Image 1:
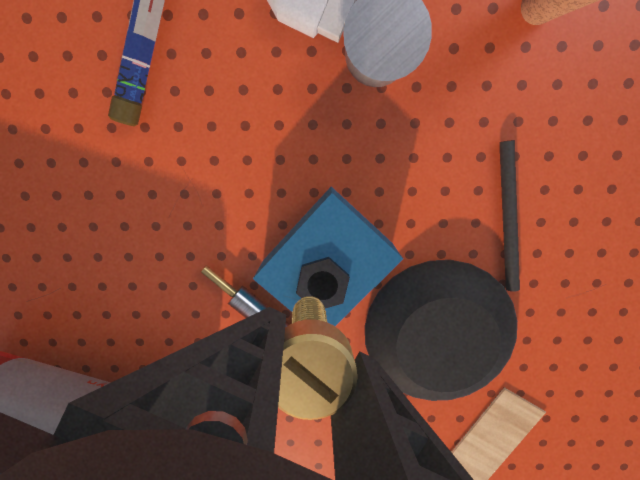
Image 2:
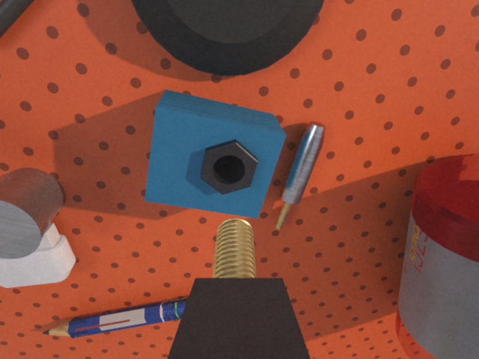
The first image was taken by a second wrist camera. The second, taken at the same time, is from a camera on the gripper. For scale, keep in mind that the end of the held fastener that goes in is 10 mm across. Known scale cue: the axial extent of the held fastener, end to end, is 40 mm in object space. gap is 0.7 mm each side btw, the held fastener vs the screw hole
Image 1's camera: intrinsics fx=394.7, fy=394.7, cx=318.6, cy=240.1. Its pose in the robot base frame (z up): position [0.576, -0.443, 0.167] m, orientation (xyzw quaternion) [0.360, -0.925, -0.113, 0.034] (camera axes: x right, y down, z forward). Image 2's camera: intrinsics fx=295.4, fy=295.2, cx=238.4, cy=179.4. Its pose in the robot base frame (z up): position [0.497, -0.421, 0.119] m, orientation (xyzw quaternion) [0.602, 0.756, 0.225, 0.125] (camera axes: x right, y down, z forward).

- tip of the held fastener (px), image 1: (309, 311)
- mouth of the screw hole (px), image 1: (322, 285)
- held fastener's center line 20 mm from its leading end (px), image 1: (310, 339)
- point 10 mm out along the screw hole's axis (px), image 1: (322, 295)
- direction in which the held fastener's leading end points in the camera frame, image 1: [-0.04, -0.17, 0.98]
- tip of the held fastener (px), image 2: (235, 231)
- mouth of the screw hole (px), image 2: (229, 170)
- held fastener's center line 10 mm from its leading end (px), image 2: (234, 257)
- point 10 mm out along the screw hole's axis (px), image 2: (230, 184)
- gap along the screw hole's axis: 28 mm
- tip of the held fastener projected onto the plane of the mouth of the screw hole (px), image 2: (229, 180)
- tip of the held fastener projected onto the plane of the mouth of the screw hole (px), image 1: (312, 280)
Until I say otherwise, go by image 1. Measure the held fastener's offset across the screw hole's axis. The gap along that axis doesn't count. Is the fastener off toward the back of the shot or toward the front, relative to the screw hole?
Toward the front
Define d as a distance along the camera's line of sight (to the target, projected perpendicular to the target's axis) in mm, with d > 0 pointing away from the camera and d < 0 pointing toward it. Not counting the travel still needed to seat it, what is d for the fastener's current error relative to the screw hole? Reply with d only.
-2
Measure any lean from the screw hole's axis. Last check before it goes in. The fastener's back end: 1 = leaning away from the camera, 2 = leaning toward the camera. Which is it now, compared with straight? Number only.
2
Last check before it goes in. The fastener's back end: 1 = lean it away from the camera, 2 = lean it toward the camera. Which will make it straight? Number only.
1
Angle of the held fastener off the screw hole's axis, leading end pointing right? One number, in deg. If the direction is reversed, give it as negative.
-3
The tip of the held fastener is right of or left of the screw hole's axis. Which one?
left
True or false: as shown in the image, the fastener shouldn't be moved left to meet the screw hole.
True
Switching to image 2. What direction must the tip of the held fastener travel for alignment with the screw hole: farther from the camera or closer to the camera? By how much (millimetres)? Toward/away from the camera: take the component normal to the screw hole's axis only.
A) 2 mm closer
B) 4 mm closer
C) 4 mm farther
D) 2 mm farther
B
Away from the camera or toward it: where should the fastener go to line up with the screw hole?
Toward it
